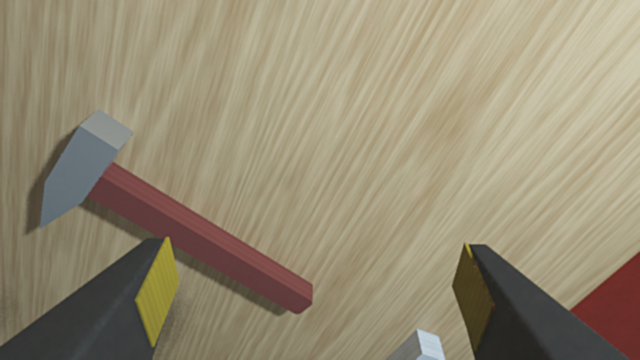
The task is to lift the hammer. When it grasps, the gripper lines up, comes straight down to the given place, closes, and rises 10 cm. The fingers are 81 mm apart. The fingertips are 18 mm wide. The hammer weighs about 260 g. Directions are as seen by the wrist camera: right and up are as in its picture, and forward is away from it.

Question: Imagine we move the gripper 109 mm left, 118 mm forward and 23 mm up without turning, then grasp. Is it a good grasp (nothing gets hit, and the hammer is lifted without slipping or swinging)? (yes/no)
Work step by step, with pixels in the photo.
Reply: Open fingertips: (61, 178) and (200, 181)
Their height above the table: 12 mm
Way in: a finger hits the hammer at (48, 176).
Answer: no

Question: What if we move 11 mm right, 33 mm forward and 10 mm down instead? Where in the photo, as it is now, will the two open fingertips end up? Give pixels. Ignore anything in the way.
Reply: (235, 270) and (455, 273)

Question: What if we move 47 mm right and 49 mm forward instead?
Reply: (332, 235) and (530, 239)
